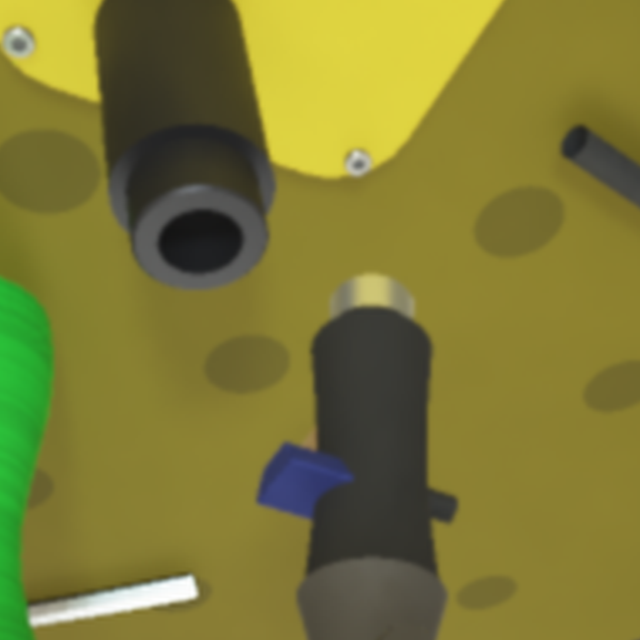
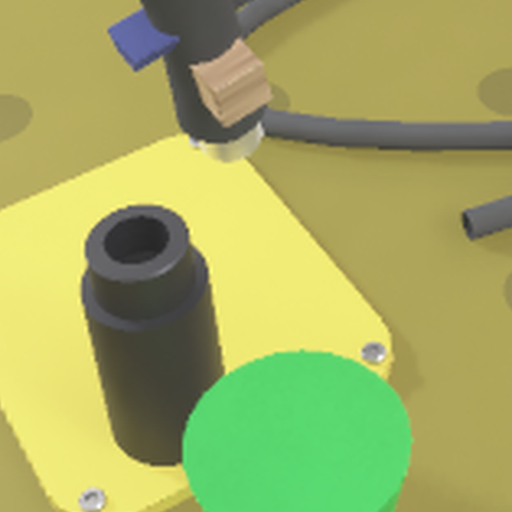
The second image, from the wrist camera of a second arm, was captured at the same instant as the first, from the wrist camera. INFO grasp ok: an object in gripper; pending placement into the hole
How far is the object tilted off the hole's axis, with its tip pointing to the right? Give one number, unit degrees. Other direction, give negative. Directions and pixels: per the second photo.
6.6
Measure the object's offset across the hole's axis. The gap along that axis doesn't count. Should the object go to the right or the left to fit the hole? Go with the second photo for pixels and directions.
It should go to the left.
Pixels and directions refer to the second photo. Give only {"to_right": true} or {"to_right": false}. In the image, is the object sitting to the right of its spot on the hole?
{"to_right": true}
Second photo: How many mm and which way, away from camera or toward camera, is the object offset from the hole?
10.8 mm away from the camera.
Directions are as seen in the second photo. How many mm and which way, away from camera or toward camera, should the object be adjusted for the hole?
10.8 mm toward the camera.
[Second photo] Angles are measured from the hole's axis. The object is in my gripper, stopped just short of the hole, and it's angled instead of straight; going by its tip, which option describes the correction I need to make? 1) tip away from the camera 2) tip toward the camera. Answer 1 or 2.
2
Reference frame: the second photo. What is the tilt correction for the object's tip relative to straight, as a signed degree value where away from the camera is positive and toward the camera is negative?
-8.2°
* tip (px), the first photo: [371, 303]
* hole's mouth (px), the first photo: [200, 242]
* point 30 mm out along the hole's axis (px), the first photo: [231, 439]
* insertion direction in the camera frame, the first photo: [-0.18, -0.81, 0.56]
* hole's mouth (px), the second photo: [136, 239]
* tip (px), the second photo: [231, 138]
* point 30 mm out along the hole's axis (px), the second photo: [107, 89]
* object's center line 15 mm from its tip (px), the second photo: [212, 76]
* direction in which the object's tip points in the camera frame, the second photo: [0.17, 0.73, 0.67]
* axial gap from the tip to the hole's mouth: 7.3 mm
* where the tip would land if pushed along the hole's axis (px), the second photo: [236, 172]
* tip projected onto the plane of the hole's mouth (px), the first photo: [360, 260]
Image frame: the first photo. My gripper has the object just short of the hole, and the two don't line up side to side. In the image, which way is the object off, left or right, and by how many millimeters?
Right, 18.5 mm
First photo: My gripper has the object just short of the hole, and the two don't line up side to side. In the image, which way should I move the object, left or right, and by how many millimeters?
Left, 18.5 mm
